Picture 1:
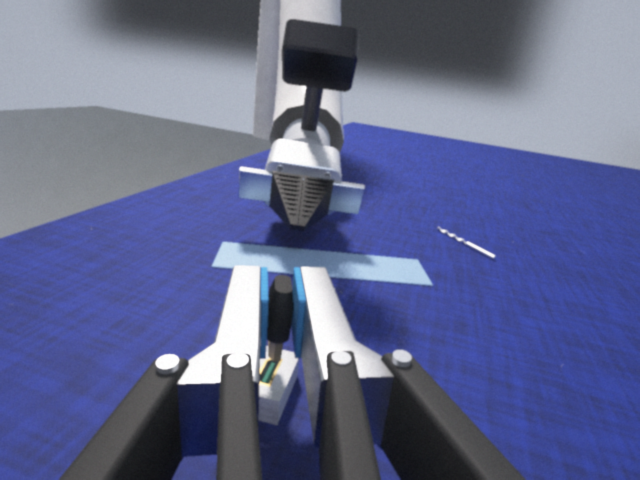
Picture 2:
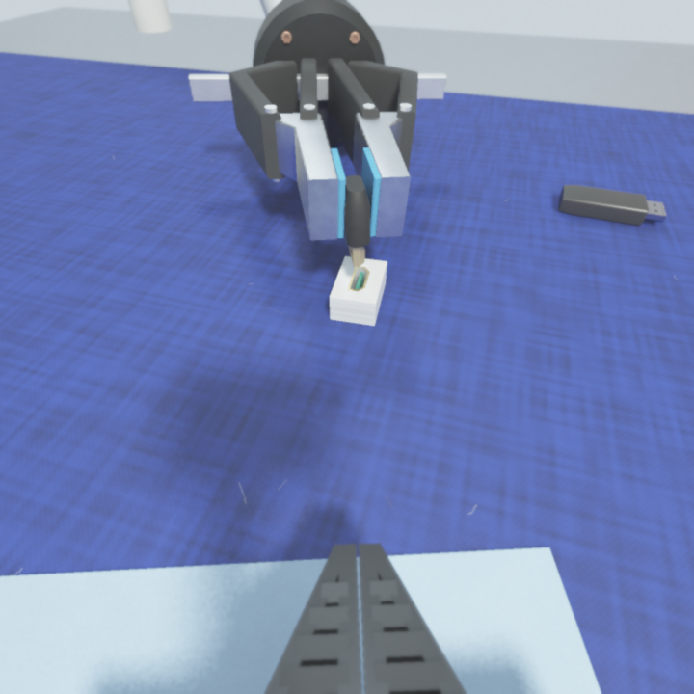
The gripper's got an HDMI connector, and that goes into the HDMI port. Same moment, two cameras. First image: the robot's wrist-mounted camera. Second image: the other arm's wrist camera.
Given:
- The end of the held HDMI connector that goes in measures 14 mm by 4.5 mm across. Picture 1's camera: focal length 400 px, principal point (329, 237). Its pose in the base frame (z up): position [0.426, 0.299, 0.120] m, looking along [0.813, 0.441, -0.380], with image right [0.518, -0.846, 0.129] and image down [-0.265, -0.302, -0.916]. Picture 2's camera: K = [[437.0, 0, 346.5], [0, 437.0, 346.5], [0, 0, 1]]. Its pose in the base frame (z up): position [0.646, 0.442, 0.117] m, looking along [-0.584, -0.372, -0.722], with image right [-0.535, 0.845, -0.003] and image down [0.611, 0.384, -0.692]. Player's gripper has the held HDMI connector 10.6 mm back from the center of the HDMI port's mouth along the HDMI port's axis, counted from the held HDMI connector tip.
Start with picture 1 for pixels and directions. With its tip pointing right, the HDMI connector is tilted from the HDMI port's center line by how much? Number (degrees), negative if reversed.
-2
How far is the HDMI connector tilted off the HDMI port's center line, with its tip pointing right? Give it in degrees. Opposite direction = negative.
-2
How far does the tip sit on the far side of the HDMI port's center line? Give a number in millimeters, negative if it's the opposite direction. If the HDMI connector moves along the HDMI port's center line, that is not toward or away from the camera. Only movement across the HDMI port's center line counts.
0
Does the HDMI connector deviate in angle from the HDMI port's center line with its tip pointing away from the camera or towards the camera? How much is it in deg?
Away, 1°
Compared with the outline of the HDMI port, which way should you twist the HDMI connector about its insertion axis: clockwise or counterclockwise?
Twist it clockwise.
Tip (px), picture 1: (274, 348)
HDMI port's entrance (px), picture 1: (268, 370)
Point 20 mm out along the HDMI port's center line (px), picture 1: (272, 327)
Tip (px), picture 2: (356, 256)
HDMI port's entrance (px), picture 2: (359, 278)
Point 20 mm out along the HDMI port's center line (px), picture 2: (360, 234)
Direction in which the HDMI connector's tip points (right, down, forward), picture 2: [0.04, 0.70, 0.71]
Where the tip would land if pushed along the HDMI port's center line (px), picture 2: (356, 278)
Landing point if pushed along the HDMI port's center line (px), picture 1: (271, 370)
